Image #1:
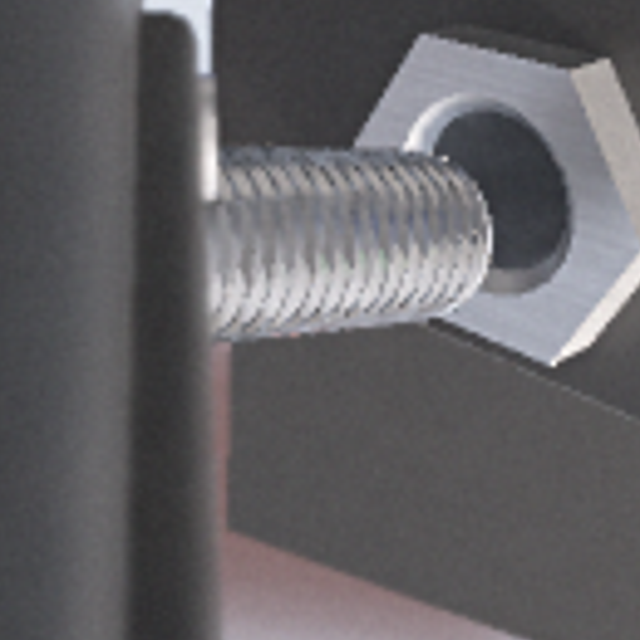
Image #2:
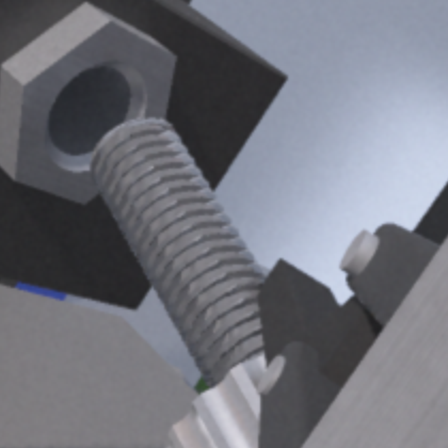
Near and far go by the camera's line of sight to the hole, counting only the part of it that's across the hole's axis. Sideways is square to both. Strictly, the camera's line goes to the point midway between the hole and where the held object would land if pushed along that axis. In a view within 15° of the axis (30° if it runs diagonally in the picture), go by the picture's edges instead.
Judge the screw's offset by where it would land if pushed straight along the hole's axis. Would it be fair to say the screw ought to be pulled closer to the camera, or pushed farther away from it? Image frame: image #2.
pushed
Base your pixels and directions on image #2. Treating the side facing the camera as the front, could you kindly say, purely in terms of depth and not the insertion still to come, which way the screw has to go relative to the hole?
Toward the back
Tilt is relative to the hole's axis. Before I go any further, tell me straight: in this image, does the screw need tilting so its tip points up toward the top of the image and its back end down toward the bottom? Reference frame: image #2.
No
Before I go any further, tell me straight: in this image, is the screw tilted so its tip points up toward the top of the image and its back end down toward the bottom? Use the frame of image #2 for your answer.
Yes
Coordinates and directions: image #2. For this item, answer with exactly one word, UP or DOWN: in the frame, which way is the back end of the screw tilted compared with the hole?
DOWN
